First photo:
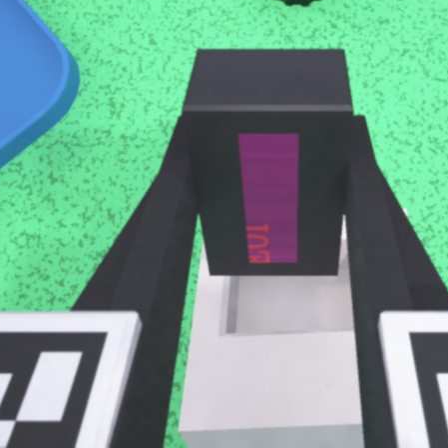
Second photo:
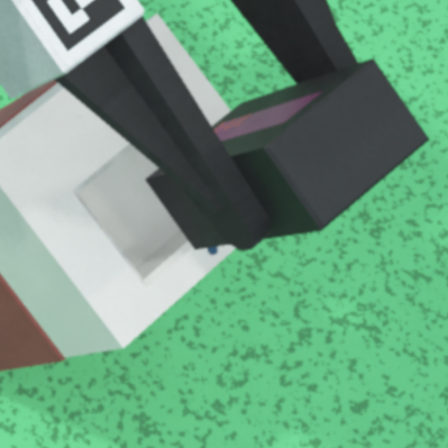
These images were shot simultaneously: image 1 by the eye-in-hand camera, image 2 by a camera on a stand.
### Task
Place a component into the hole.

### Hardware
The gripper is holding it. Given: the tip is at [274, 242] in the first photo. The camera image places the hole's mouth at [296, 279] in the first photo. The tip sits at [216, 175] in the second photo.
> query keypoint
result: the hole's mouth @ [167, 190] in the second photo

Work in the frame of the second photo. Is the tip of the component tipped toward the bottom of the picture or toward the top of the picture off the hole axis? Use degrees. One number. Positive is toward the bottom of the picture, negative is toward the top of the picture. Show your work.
Tip at [216, 175]
30 mm back along its center line: [306, 153]
If it were straight, that would be at [309, 141]
The difference has a component of 10.0 px toward the bottom of the picture
At about 6.18 px/mm, that's 10.0 / 6.18 = 1.6 mm
Its tail end leans asin(1.6 / 30) = 3° that way, so its tip points toward the top of the picture
Answer: -3
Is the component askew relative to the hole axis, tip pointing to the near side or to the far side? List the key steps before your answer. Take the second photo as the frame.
If it were straight, the component would be seen about 31° from end-on
It's seen about 29° from end-on
Its tail end leans 31 - 29 = 2° to the near side, so its tip points to the far side
Answer: far side
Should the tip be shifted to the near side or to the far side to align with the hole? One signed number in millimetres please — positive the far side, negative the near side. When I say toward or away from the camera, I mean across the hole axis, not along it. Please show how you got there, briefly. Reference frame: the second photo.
The second photo: tip at [216, 175], hole at [167, 190]
The first photo: tip at [274, 242], hole at [296, 279]
Let g be the gap along the axis, d the offset away from the second photo's camera, and s the offset downward in the second photo
s ≈ 0.7 mm
In the second photo it looks 9.2 mm out along the axis: 0.49 g + 0.87 d = 9.2
In the first photo it looks -3.5 mm across the axis (right is positive): -0.93 d + 0.38 s = -3.5
Solving: g = 11.6 mm, d = 4.0 mm
Answer: -4.0
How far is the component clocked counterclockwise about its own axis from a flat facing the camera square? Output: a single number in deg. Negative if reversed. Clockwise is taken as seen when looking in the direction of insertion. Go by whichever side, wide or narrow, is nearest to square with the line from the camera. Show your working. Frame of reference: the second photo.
Across its tip, its midline runs from [193, 143] to [239, 208]
Square to the camera, that would run from [206, 137] to [226, 214]
So it's rolled about 23° counterclockwise
Answer: 23
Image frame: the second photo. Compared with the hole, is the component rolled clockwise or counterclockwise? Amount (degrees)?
clockwise, 1°
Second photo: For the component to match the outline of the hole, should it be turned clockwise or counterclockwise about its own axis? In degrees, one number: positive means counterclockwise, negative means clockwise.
1
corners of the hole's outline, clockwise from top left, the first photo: [231, 241], [358, 235], [370, 323], [224, 330]
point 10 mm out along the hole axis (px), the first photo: [293, 253]
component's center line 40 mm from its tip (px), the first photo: [269, 86]
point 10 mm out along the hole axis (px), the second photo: [192, 180]
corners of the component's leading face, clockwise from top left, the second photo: [147, 180], [239, 107], [283, 171], [193, 245]
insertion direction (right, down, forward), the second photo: [-0.26, 0.17, 0.95]
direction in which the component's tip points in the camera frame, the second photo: [-0.23, 0.10, 0.97]
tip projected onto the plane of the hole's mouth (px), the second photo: [186, 187]
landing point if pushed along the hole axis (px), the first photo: [279, 272]
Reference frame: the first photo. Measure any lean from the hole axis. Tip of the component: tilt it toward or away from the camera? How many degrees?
Away, 2°
